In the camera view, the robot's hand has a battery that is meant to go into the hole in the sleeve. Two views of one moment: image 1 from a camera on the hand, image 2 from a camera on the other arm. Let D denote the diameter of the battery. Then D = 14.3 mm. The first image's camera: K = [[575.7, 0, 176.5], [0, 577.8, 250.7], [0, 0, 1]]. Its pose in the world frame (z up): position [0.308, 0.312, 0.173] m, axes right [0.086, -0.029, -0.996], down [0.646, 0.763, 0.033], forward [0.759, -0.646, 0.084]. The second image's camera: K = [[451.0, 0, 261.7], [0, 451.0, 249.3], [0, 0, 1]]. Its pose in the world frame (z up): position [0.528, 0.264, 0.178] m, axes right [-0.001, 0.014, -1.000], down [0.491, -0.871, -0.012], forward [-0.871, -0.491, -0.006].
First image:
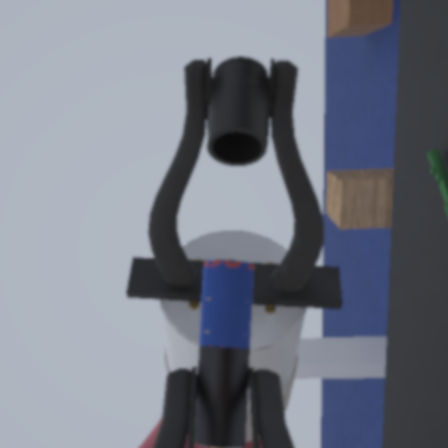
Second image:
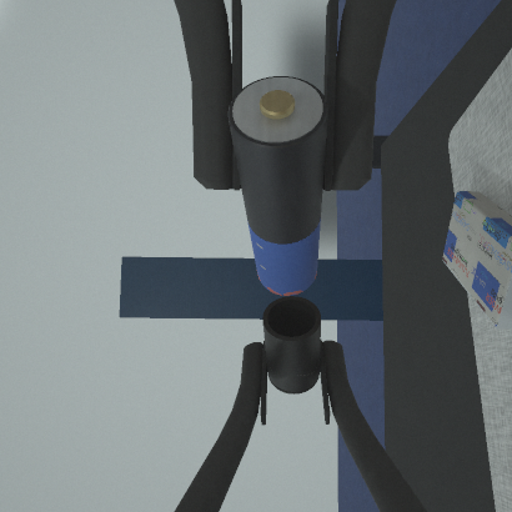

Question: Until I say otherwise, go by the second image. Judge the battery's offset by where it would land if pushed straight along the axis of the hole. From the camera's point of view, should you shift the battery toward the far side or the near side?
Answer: The far side

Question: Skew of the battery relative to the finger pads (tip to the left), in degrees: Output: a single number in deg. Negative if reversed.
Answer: -4

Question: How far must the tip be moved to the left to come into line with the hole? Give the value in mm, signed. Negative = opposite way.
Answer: -1

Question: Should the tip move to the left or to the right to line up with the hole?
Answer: right

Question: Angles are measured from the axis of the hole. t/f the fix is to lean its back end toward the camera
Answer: false
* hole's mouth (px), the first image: (236,148)
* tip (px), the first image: (229,262)
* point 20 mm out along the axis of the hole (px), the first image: (233,205)
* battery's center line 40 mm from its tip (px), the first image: (221,406)
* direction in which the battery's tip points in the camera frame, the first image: [0.07, -0.99, 0.16]
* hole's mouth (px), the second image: (291,317)
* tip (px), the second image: (287,268)
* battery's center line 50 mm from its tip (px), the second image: (277,108)
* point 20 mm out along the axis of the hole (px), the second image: (289,269)
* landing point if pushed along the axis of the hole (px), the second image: (290,350)
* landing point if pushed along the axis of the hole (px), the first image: (233,172)
